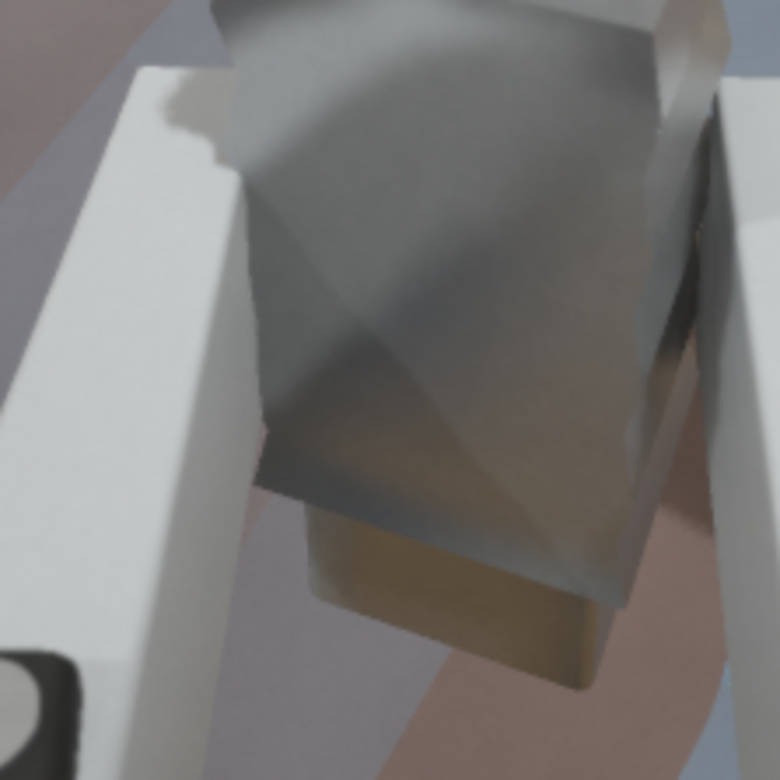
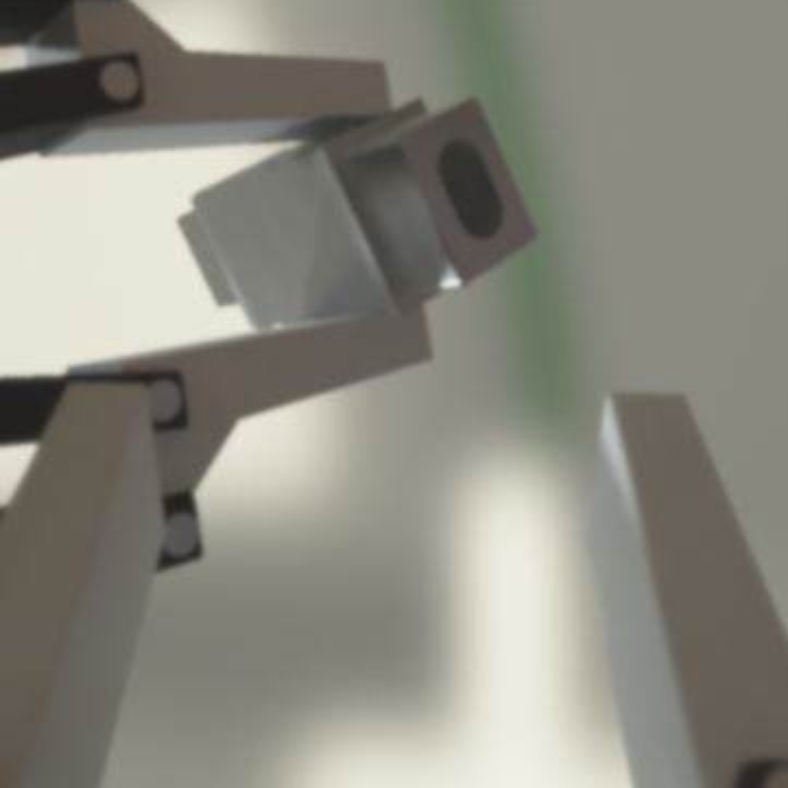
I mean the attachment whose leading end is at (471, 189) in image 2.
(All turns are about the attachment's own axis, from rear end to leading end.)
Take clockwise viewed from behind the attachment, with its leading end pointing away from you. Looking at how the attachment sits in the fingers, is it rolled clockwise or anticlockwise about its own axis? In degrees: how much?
19° clockwise
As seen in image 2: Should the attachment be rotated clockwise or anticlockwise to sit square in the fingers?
clockwise
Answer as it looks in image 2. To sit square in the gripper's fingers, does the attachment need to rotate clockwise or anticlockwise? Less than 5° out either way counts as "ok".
clockwise
